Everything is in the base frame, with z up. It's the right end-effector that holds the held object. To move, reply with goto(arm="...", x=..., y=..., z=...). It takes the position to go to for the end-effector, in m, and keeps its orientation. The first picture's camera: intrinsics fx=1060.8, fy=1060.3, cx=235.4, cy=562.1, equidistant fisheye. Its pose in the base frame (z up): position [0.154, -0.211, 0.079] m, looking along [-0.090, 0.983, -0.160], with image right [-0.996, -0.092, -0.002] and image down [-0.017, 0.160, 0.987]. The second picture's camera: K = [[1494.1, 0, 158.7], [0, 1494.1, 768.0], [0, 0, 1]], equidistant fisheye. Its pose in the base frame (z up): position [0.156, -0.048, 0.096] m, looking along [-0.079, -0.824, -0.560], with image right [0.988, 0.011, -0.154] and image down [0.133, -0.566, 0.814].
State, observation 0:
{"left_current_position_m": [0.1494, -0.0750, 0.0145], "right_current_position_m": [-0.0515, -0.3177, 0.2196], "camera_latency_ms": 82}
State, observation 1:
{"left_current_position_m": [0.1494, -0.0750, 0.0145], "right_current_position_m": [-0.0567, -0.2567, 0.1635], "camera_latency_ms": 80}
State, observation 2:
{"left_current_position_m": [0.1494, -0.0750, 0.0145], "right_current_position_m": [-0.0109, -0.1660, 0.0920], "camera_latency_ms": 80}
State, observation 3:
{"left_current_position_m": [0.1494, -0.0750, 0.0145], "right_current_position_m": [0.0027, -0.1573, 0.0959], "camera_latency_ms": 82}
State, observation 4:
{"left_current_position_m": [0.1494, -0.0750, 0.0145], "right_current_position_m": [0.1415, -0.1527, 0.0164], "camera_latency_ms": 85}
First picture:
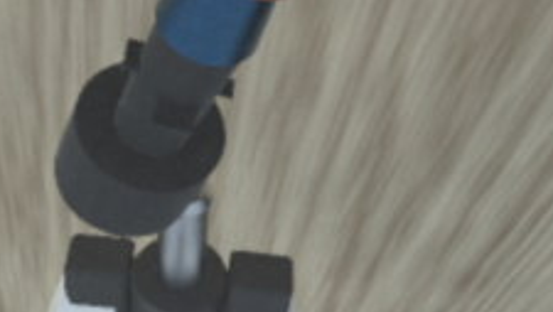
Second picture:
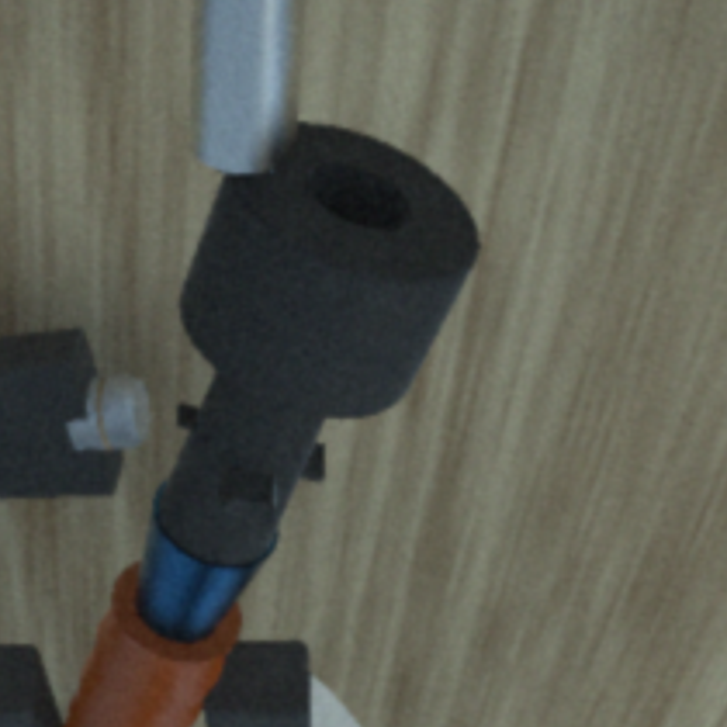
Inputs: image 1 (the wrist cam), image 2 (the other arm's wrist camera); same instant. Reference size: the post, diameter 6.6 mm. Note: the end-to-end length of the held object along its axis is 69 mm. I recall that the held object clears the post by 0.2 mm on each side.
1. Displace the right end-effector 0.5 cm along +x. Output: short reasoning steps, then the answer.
Now at [0.1415, -0.1527, 0.0164]
Move by [0.0050, 0.0000, 0.0000]
x: 0.1415 + 0.0050 = 0.1465
y: -0.1527 + 0.0000 = -0.1527
z: 0.0164 + 0.0000 = 0.0164
=> goto(arm="right", x=0.1465, y=-0.1527, z=0.0164)
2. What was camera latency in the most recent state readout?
85 ms
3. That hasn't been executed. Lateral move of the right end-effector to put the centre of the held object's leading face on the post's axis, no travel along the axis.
goto(arm="right", x=0.1340, y=-0.1527, z=0.0167)
